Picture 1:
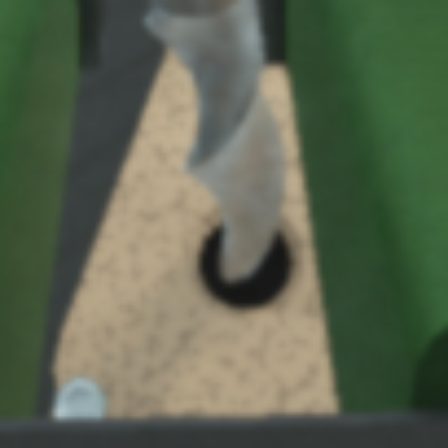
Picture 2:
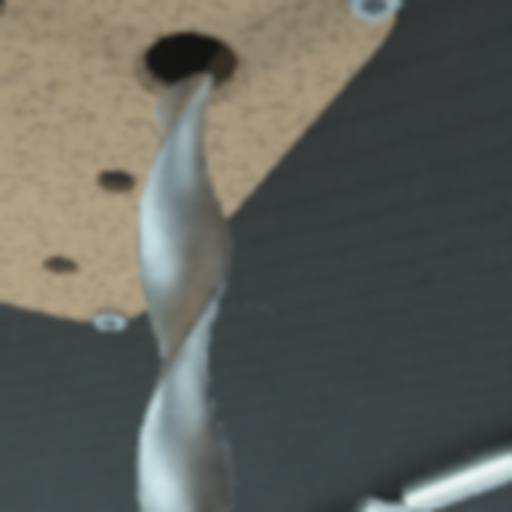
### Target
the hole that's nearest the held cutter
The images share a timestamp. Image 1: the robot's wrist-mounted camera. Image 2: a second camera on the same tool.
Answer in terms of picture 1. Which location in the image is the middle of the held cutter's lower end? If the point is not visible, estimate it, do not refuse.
[249, 238]

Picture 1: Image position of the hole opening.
[245, 258]

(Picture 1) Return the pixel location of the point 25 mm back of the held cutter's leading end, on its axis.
[231, 147]

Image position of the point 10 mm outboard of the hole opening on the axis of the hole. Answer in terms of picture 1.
[245, 230]

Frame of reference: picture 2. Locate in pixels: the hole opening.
[190, 70]

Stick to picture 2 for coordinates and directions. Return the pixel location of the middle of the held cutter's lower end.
[183, 97]

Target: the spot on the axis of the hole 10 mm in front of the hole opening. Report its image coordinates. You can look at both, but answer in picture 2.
[184, 134]

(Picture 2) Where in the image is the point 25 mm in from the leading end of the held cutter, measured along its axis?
[184, 270]

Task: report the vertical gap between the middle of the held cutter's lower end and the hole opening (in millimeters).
3.4

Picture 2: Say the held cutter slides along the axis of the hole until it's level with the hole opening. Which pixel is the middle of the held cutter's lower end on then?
[185, 76]

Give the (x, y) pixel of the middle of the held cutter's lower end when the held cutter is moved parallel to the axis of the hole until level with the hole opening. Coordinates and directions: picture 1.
[249, 247]

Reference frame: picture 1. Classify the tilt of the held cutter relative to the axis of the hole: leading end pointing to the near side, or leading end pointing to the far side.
Near side

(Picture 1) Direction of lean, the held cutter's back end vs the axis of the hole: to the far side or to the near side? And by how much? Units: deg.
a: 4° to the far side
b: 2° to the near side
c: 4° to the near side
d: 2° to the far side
a

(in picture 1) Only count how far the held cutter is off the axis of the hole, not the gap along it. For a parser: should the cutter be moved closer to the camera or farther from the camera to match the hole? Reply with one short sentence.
It should be moved closer to the camera.

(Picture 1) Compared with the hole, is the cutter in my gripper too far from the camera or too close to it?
It's too far from the camera.

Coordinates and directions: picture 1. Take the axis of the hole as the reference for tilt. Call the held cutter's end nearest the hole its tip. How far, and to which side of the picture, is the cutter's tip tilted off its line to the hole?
5° to the right

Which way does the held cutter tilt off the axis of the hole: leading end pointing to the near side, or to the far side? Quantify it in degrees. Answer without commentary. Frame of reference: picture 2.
4° to the near side
